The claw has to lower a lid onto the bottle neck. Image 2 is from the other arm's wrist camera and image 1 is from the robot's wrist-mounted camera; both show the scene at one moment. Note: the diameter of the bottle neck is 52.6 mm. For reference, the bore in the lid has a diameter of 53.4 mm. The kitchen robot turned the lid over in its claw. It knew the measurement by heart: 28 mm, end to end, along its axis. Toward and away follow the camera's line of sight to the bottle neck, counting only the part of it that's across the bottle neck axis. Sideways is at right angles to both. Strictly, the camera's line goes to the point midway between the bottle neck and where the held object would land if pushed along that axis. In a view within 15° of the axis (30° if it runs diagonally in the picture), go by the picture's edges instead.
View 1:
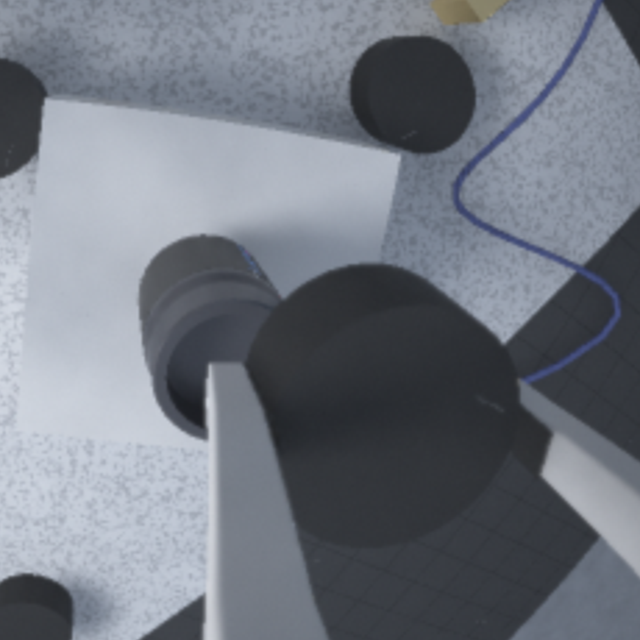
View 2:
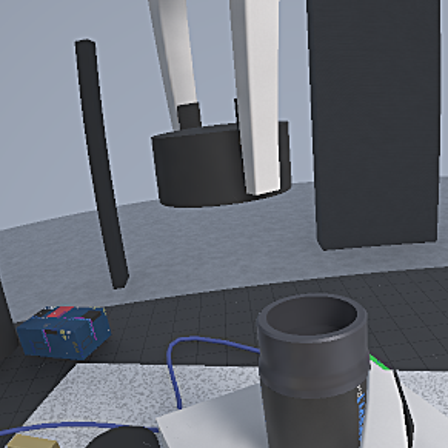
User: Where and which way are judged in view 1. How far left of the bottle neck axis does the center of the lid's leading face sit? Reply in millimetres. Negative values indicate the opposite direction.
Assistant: -31.0

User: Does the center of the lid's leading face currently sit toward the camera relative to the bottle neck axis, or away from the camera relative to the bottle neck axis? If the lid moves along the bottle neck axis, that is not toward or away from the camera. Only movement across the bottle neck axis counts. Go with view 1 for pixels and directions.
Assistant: toward

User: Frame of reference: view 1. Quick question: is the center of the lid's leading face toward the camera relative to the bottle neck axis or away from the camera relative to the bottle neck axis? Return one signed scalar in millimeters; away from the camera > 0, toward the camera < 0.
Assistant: -14.0

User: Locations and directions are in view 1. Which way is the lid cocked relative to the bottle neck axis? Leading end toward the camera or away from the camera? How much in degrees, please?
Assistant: 0°
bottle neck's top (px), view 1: [231, 375]
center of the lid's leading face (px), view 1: [358, 378]
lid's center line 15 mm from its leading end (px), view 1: [379, 407]
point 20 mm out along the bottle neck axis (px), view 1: [241, 403]
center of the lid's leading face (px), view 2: [225, 191]
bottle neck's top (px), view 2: [311, 314]
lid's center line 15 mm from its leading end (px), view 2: [222, 157]
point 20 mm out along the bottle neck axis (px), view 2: [309, 274]
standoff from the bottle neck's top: 61.0 mm
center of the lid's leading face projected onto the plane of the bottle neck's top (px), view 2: [240, 318]
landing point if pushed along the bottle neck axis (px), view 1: [297, 295]
